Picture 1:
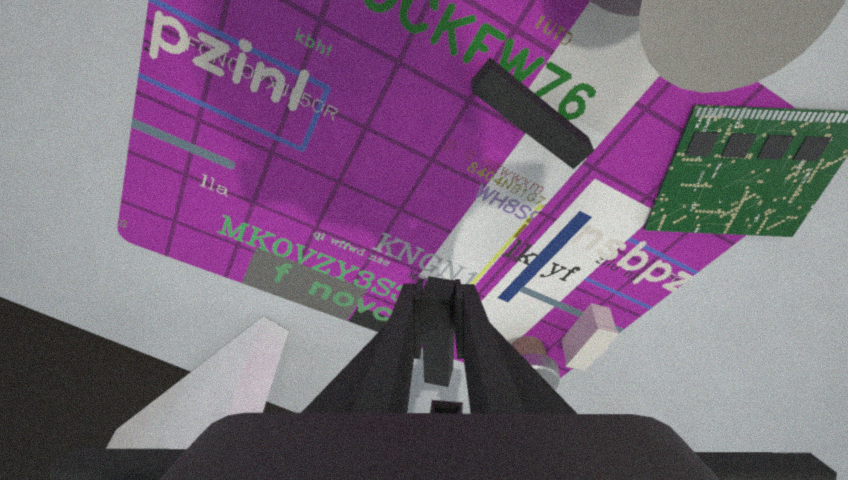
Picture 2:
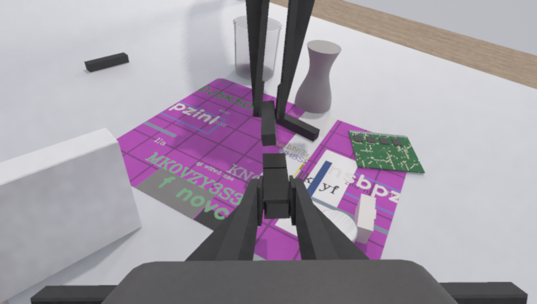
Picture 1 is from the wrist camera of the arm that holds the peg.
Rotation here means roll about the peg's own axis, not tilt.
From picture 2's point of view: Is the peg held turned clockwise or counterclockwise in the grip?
Counterclockwise

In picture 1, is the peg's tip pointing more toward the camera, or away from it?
Away

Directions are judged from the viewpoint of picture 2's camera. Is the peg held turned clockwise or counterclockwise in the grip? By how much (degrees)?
Counterclockwise, 13°

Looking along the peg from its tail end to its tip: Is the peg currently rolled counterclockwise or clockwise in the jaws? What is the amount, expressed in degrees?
Clockwise, 13°

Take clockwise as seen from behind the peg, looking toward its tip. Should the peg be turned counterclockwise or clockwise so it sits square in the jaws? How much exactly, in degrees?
Counterclockwise, 13°
